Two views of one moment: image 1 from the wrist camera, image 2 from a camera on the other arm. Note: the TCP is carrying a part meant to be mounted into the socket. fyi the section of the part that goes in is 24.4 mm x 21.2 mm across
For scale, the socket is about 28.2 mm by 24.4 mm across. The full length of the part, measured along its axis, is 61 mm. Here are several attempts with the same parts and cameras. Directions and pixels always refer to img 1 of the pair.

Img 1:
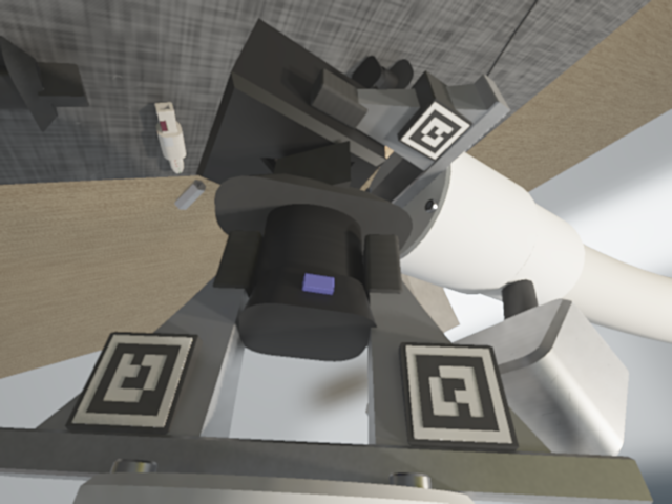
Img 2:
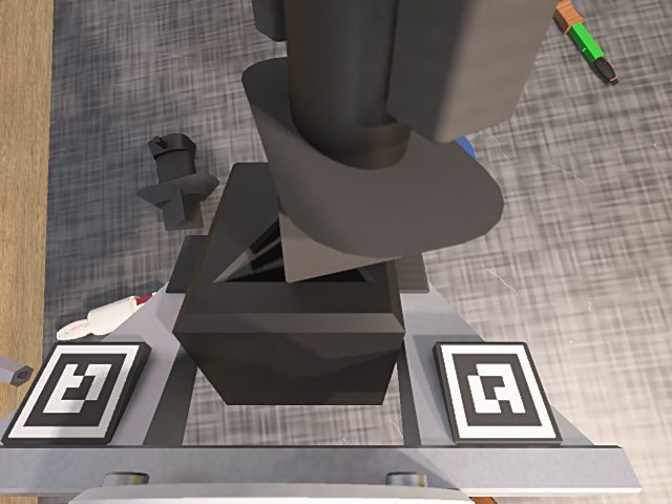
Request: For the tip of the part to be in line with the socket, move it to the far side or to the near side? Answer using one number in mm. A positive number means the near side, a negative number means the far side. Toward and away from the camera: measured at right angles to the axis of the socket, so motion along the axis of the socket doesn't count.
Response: -7.5
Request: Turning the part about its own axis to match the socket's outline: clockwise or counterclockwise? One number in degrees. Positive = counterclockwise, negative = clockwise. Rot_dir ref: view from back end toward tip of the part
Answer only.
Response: -18
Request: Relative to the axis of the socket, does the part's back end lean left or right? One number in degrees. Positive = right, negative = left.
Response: 1
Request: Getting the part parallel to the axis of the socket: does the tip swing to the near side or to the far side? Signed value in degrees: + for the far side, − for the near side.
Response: -2
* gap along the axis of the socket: 0.8 mm

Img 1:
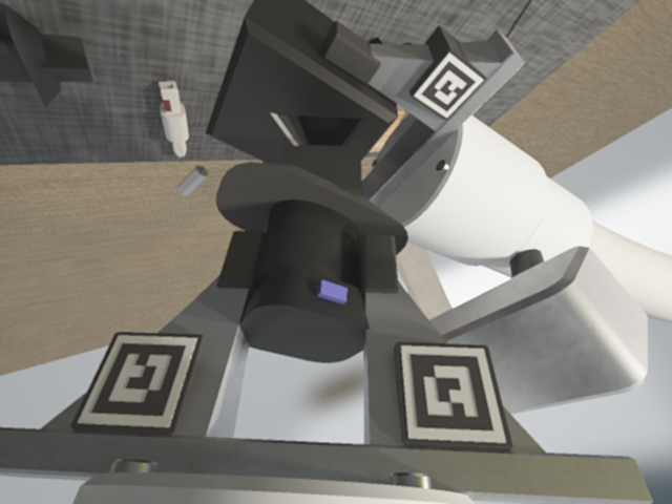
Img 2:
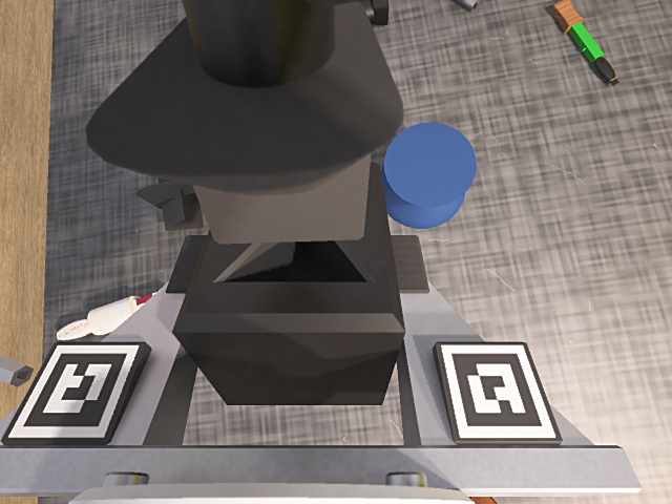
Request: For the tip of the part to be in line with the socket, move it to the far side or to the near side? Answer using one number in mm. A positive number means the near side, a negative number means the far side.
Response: 0.9
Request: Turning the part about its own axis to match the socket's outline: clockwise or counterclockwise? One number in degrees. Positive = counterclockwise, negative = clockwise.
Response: -3
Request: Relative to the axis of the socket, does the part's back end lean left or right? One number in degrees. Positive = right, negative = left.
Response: 0
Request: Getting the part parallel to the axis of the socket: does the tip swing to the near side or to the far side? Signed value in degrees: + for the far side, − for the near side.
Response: 0
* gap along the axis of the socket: 11.3 mm

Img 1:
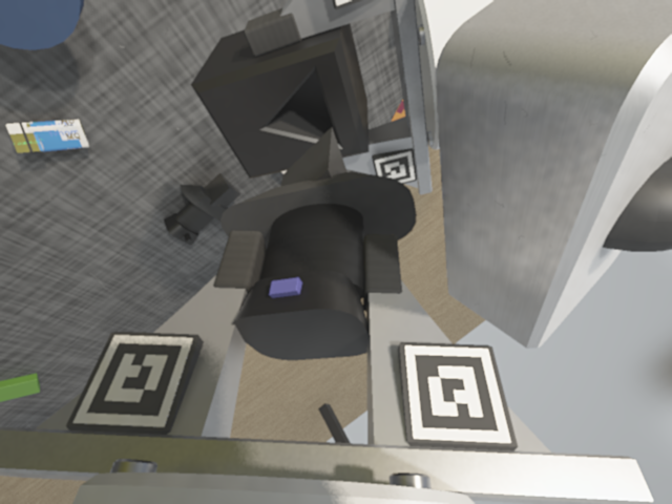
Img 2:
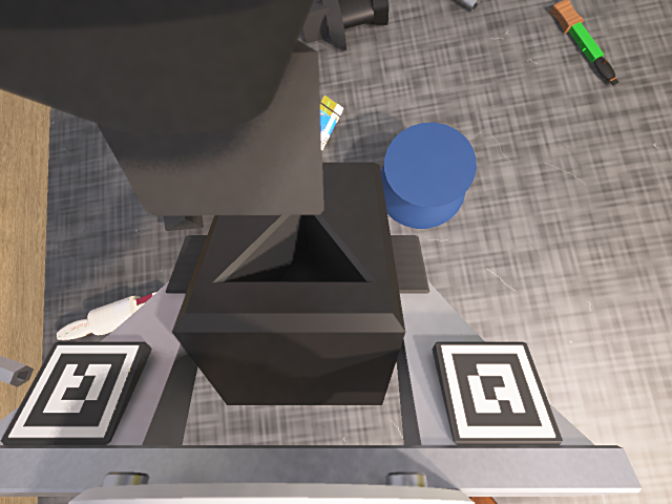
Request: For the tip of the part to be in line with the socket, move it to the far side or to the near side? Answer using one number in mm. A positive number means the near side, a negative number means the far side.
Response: 2.7
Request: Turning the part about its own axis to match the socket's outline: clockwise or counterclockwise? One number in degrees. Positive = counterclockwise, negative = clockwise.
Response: -1
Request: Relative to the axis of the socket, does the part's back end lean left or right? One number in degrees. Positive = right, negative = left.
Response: 0
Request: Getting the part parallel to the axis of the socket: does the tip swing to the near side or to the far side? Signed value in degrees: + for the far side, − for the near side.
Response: 0
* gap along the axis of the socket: 20.2 mm
